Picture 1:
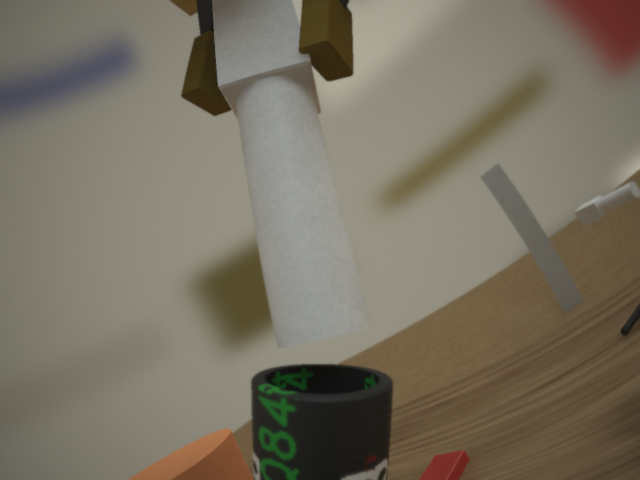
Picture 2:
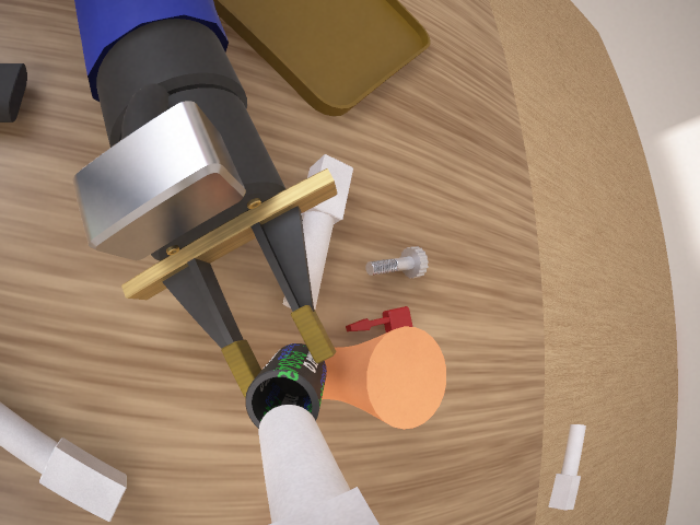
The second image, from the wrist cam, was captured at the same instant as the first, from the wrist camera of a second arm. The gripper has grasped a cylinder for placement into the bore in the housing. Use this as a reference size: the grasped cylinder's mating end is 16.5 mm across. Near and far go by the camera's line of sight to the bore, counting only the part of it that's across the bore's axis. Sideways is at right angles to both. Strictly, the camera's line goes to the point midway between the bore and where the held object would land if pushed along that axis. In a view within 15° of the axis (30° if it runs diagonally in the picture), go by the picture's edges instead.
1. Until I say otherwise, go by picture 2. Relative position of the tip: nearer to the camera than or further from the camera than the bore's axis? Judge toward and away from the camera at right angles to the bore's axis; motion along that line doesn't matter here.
further
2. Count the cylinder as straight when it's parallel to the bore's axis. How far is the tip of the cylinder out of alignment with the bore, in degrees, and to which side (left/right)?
14 degrees, left
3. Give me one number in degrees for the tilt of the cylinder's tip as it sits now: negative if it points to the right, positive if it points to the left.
+14°
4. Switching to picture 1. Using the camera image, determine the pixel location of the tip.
[325, 338]
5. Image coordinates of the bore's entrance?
[322, 377]
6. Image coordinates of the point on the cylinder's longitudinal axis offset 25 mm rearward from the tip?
[295, 203]
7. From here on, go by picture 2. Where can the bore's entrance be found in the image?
[281, 405]
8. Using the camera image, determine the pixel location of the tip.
[288, 431]
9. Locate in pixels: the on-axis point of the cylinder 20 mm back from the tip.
[298, 465]
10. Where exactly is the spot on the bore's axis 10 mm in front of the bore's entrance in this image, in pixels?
[275, 418]
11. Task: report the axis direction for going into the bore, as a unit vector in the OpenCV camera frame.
[0.00, 0.01, 1.00]
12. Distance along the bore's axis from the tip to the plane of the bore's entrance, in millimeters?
5.4 mm
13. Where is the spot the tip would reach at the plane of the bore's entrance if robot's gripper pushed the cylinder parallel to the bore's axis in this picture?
[290, 424]
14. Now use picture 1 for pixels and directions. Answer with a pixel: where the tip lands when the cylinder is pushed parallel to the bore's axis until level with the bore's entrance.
[324, 368]
